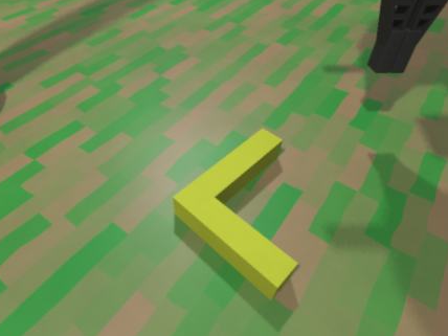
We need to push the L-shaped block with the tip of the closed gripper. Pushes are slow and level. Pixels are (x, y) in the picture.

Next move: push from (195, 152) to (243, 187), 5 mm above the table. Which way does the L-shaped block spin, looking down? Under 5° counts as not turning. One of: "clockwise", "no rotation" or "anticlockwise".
clockwise
